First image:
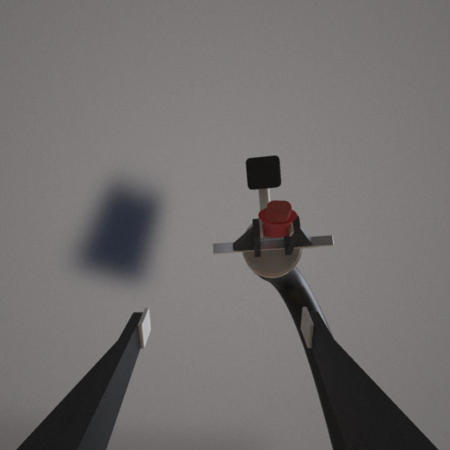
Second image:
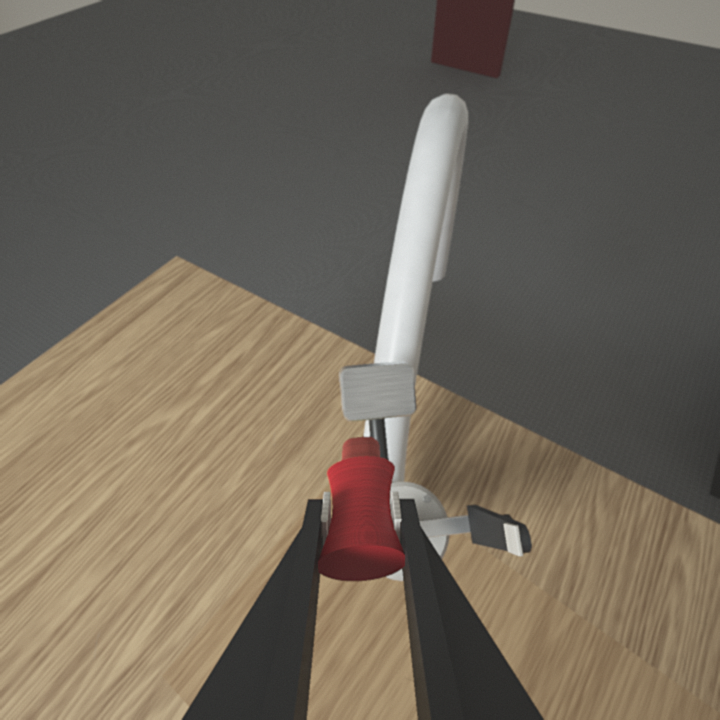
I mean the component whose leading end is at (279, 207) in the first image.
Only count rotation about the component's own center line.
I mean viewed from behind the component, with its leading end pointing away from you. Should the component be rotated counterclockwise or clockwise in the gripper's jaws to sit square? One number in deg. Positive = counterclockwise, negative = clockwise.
-6
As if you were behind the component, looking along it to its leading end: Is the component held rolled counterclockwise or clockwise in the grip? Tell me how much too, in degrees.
6° counterclockwise
